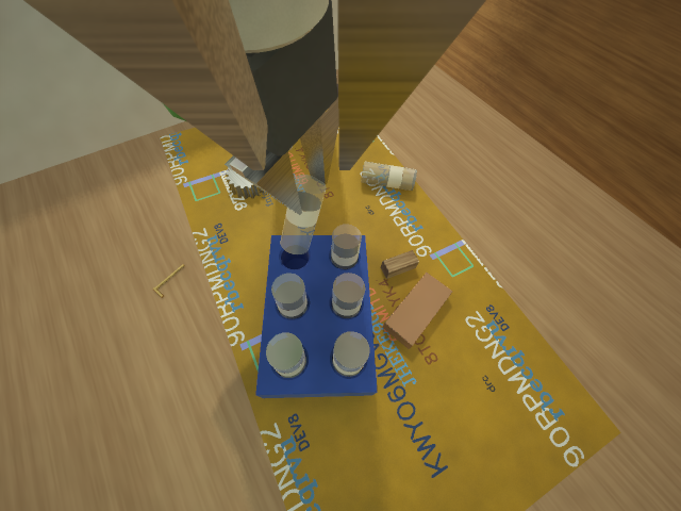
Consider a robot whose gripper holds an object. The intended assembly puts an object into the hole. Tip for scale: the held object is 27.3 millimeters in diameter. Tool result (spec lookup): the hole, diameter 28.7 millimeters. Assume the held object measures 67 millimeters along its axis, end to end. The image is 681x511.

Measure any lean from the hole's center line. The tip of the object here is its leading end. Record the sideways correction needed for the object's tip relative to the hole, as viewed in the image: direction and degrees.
Right, 17°
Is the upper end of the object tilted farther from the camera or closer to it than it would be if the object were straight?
farther
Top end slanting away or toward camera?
away
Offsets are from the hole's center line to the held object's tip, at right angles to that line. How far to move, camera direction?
2.1 mm away from the camera.
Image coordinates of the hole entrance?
(294, 256)
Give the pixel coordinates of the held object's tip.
(294, 245)
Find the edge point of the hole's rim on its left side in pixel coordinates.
(280, 258)
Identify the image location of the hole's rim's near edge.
(297, 268)
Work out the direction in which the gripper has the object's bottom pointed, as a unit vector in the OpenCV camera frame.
[-0.28, 0.70, 0.65]
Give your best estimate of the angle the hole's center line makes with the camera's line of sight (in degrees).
29 degrees
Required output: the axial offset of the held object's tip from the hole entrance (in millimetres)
24.5 mm
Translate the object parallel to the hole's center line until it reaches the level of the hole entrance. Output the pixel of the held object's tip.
(296, 257)
